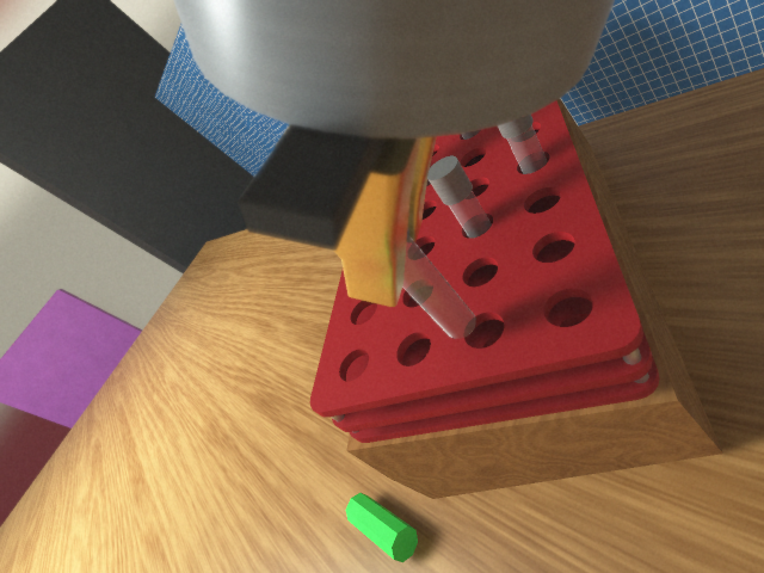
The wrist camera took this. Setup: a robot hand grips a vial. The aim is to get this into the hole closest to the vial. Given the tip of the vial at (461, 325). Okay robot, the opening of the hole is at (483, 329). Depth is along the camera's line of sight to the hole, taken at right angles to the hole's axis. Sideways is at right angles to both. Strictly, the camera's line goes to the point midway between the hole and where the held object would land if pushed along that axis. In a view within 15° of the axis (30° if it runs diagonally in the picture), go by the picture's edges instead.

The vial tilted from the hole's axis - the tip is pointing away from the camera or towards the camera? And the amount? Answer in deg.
3 deg away
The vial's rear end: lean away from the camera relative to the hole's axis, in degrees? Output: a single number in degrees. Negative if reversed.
-3
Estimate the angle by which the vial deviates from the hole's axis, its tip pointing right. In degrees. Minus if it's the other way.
+2
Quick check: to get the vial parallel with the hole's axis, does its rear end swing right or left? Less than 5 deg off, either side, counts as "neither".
neither
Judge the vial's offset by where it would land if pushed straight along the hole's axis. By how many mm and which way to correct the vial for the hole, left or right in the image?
5.1 mm right
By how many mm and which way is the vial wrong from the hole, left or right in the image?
5.1 mm left
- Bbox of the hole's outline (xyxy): [464, 312, 504, 348]
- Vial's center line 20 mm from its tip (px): (434, 294)
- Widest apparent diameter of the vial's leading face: 30 px
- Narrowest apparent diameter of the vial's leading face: 23 px
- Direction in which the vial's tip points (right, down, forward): [0.56, 0.57, 0.60]
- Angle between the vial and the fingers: 35 deg
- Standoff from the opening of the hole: 0.0069 m
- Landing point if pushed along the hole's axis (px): (470, 335)
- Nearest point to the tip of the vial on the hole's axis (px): (475, 319)
